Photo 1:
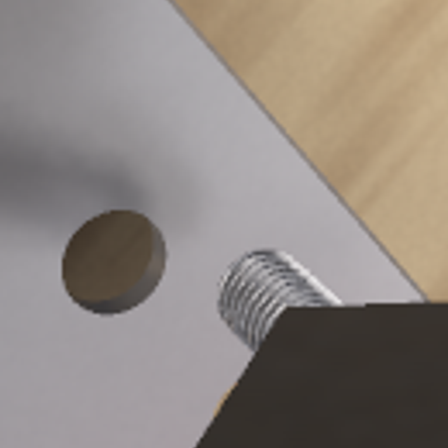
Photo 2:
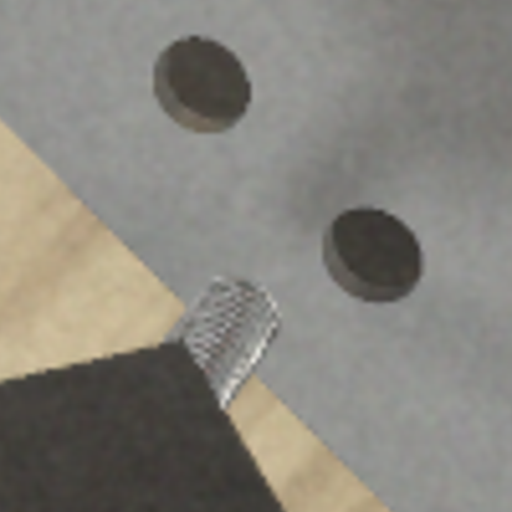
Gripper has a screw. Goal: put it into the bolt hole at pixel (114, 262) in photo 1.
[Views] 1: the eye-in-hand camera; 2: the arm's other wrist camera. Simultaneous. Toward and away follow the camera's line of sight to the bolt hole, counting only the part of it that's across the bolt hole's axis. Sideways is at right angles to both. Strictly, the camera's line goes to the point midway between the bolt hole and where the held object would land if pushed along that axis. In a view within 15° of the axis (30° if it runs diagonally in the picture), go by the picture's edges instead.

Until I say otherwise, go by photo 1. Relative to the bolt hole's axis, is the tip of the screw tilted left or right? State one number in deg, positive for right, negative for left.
0.0
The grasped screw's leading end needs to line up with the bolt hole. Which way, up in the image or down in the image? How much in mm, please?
0.1 mm down
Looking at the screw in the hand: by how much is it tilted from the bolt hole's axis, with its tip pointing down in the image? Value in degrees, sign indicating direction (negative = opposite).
0.0
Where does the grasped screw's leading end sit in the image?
(258, 291)
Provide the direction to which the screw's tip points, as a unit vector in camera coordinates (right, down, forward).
[-0.41, -0.21, 0.89]
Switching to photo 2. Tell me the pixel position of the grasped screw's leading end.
(240, 312)
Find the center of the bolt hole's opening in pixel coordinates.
(371, 255)
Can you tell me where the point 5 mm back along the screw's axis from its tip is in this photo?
(214, 347)
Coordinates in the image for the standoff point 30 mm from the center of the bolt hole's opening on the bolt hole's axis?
(225, 475)
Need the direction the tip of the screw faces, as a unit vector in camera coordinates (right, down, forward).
[0.39, -0.32, 0.86]
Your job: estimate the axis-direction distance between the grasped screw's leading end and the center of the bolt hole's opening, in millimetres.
8.5
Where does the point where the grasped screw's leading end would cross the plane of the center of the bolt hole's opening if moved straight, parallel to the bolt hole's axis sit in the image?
(280, 258)
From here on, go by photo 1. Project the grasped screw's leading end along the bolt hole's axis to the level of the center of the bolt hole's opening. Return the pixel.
(211, 246)
